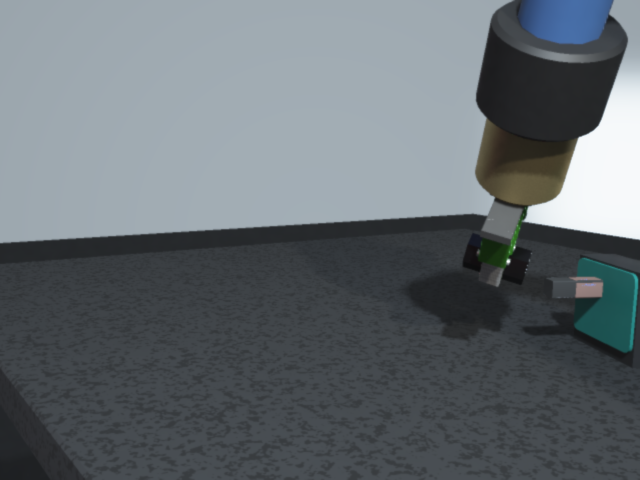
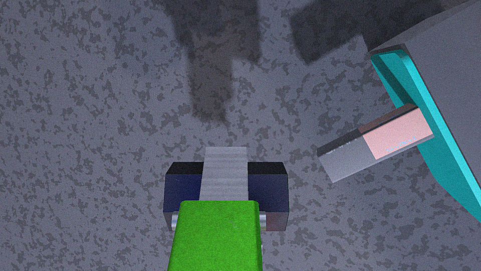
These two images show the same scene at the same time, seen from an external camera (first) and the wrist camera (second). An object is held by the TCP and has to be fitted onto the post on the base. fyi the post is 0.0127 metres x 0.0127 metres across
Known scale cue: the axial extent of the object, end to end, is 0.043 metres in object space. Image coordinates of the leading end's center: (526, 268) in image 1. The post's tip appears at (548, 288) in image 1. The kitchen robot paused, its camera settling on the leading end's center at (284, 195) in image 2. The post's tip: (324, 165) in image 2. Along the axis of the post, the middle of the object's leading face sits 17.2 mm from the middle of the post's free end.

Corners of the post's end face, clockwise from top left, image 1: (544, 277), (553, 281), (552, 298), (543, 294)
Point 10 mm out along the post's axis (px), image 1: (535, 288)
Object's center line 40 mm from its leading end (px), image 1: (471, 251)
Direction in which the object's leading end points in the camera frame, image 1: [0.91, 0.30, -0.28]
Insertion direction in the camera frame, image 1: [0.98, -0.01, 0.21]
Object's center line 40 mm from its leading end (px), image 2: (179, 195)
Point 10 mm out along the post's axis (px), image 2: (302, 175)
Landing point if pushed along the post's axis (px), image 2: (325, 176)
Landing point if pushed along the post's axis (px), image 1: (549, 267)
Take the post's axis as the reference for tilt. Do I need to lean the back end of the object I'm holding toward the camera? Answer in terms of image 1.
Yes.
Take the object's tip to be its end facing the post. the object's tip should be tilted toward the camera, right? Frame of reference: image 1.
no
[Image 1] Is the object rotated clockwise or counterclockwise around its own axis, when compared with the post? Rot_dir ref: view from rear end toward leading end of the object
Clockwise
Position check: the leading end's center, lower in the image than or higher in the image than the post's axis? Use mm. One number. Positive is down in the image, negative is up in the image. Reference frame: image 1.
-14.3
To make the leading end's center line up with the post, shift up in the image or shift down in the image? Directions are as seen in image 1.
Down
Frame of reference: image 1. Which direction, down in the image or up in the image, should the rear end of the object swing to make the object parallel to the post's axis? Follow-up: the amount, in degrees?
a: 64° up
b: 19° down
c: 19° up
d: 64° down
b
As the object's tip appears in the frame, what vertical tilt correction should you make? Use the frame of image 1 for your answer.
Tip tilted up
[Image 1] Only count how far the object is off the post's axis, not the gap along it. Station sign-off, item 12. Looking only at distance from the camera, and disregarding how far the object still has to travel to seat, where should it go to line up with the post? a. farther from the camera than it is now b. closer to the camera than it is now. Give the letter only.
a
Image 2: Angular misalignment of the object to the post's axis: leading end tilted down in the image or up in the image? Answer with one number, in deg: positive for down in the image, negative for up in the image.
25
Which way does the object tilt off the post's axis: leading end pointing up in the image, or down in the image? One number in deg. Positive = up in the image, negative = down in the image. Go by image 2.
-25
